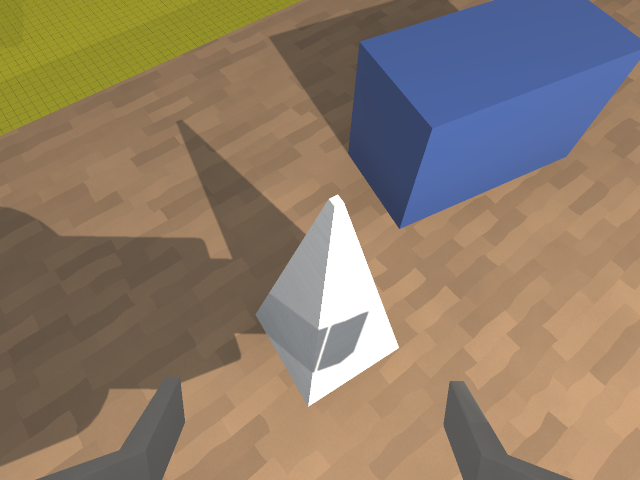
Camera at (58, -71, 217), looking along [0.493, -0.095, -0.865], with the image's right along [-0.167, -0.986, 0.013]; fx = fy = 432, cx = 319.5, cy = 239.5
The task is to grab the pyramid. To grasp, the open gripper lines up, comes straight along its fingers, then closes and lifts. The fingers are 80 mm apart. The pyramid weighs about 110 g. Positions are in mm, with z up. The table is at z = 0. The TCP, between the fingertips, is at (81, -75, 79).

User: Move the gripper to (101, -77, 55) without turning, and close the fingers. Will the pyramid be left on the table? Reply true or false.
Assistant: true

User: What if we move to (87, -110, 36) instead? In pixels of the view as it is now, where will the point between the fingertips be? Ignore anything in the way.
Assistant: (398, 390)

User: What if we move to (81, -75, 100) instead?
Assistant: (315, 388)

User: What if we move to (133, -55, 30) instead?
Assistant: (253, 310)

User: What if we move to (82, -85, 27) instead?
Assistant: (337, 416)

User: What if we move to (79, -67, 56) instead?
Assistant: (291, 421)

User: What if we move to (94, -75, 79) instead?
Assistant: (307, 359)

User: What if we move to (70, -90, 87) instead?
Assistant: (374, 426)
